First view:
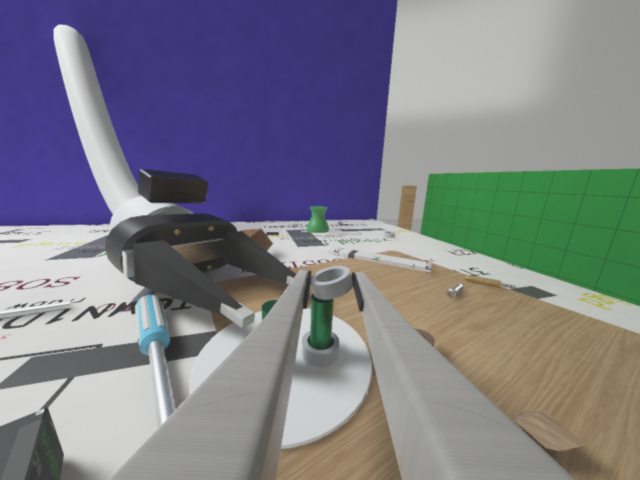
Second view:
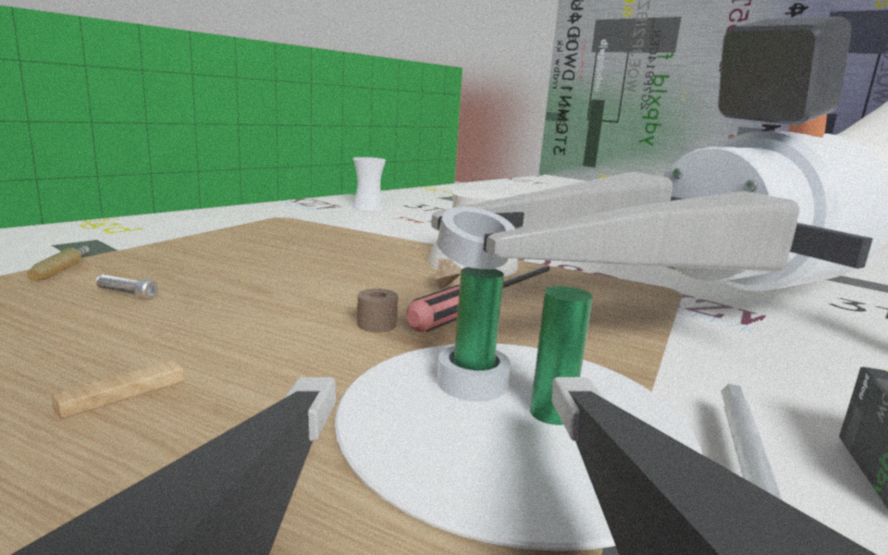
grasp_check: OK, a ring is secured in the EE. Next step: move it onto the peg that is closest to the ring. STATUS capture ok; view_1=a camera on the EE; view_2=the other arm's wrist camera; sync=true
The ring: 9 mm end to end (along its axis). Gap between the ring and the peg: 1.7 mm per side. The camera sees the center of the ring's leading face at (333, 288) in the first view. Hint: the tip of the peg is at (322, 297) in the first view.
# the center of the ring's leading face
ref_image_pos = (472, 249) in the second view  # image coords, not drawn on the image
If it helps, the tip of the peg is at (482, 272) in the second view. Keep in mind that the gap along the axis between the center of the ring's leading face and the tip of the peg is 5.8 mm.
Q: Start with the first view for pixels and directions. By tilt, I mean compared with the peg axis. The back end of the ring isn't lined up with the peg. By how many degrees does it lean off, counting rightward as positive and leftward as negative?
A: -17°
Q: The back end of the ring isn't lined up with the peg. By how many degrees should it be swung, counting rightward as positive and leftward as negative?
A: +17°
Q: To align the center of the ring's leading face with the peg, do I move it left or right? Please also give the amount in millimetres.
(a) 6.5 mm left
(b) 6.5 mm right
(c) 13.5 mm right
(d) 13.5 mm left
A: a
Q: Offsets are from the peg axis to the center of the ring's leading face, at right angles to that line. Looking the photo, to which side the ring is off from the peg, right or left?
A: Right
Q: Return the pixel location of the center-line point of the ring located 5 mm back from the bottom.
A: (331, 281)
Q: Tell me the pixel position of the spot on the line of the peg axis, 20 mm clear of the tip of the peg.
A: (323, 265)
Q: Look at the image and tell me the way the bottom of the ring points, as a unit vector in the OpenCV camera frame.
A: [0.26, 0.94, 0.23]
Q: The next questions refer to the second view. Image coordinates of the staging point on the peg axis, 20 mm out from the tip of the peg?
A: (487, 209)
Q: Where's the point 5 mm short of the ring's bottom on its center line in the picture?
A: (476, 236)
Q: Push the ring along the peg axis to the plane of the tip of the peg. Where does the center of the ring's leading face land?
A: (471, 266)
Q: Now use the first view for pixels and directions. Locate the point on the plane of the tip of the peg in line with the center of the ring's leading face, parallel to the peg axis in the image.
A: (333, 297)
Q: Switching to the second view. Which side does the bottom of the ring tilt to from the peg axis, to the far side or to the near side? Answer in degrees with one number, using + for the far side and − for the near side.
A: 14
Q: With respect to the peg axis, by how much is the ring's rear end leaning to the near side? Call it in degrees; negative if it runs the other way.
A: 14
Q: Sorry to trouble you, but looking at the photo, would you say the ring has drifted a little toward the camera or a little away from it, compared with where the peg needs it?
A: away
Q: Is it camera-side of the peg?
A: No.
